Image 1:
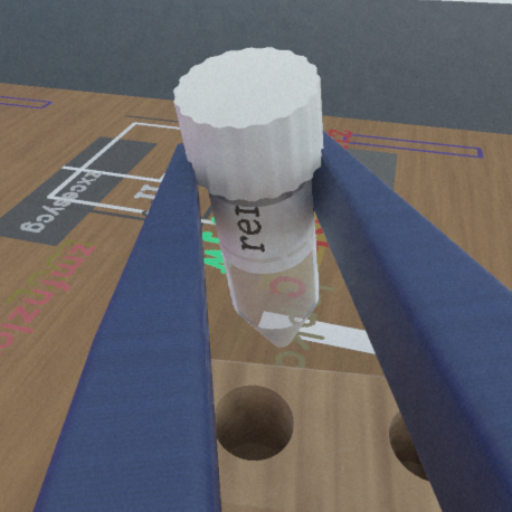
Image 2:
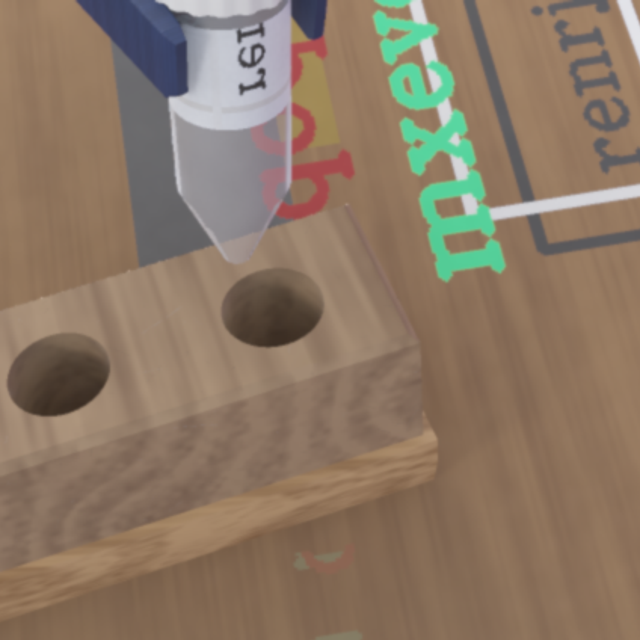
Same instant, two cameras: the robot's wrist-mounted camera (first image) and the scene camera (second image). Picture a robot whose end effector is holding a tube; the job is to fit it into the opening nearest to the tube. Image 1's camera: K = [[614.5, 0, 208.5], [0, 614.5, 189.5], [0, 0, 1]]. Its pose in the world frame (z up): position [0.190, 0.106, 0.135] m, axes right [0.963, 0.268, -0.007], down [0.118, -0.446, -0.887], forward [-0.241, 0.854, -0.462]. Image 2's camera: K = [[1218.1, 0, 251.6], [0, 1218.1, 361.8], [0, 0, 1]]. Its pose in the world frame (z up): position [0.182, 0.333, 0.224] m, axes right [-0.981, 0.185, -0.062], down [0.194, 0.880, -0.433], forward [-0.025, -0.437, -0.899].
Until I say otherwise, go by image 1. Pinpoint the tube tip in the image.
[281, 338]

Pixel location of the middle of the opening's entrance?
[253, 421]

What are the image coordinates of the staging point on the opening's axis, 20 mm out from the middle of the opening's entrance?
[253, 377]

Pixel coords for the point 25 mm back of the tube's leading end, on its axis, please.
[271, 269]

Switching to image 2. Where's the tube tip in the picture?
[237, 254]

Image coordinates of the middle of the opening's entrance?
[272, 306]

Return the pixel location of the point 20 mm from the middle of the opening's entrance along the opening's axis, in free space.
[260, 237]

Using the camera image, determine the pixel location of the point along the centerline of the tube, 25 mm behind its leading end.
[232, 143]

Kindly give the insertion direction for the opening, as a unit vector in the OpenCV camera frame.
[0.13, 0.61, 0.78]

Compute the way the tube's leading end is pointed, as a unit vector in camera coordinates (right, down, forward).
[0.03, 0.67, 0.74]

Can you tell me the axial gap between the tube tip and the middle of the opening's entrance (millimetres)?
25.5

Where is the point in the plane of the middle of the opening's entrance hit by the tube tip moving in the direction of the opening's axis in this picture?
[255, 343]

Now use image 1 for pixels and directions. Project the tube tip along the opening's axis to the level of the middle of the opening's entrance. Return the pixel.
[277, 396]

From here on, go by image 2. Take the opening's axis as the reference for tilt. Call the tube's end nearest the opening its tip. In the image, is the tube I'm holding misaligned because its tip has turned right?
No

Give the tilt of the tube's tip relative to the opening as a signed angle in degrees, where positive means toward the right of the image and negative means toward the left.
-6°

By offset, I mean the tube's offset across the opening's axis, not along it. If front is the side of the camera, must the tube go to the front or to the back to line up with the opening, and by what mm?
To the back, 8.5 mm.

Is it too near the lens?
Yes

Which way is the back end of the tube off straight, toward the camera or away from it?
Away from the camera, by 3°.

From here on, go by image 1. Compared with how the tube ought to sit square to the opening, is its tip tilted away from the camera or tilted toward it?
Away from the camera

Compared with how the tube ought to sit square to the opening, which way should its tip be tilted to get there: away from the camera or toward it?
Toward it
